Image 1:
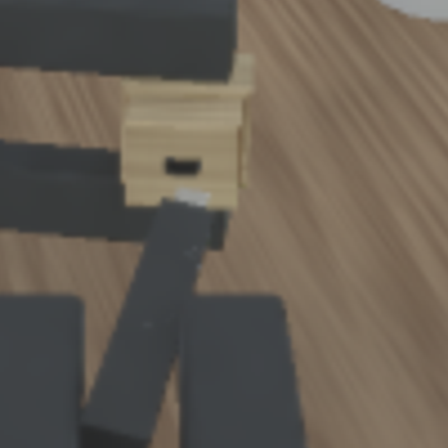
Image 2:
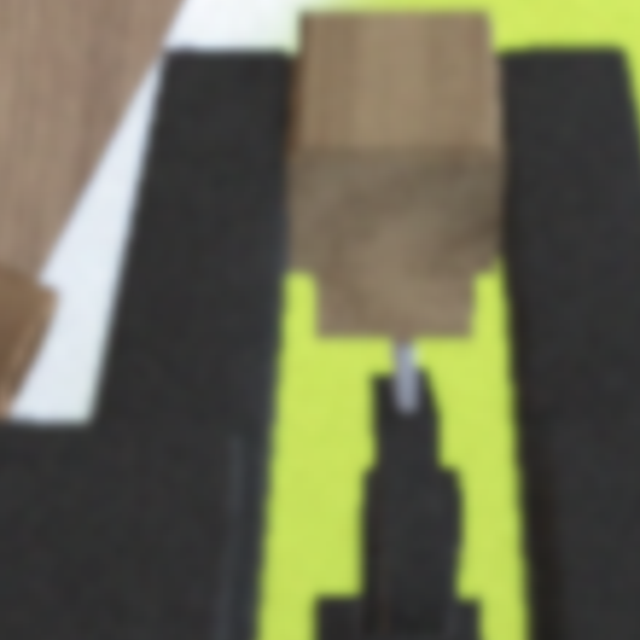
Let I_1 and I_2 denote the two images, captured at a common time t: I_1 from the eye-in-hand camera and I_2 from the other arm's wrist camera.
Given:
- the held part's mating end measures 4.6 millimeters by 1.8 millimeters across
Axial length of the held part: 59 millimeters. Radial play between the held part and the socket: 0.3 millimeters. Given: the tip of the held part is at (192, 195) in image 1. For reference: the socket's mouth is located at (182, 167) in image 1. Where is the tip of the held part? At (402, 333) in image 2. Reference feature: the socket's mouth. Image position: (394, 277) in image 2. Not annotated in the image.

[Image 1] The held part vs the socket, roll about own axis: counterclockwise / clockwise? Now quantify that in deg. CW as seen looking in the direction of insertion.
Unclear from this view: probably between 18 degrees clockwise and 15 degrees counterclockwise. I'd look again from closer, or from another side.
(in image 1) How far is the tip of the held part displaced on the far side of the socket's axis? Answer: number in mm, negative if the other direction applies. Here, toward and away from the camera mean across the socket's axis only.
-1
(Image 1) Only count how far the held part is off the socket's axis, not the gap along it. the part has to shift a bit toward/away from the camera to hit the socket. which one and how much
away, 1 mm
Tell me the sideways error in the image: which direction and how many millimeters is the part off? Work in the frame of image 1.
Right, 2 mm
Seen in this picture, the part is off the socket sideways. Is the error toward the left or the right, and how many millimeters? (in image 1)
Toward the right, 2 mm
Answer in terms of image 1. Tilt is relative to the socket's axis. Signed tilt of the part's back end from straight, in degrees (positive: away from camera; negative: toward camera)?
-2°
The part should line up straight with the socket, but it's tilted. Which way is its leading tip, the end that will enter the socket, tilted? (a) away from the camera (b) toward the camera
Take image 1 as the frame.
a
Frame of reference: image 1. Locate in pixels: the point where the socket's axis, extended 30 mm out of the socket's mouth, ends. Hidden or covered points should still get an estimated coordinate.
(170, 276)
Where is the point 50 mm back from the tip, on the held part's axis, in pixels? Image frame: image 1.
(126, 401)
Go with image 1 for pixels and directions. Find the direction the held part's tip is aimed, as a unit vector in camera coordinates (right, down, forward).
[0.21, -0.26, 0.94]
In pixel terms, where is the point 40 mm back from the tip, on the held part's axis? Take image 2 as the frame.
(411, 596)
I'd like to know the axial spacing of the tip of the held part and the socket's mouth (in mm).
10 mm
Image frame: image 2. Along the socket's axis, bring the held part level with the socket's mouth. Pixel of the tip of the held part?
(402, 262)
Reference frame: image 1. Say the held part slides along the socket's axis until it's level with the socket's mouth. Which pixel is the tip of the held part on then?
(195, 163)
